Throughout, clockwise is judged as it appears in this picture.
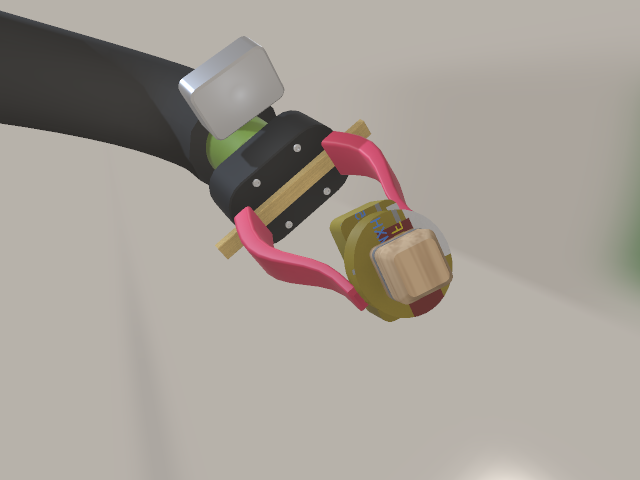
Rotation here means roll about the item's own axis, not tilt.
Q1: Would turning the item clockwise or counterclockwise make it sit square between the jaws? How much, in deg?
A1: Counterclockwise, 16 degrees

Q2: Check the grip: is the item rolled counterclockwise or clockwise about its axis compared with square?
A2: Clockwise
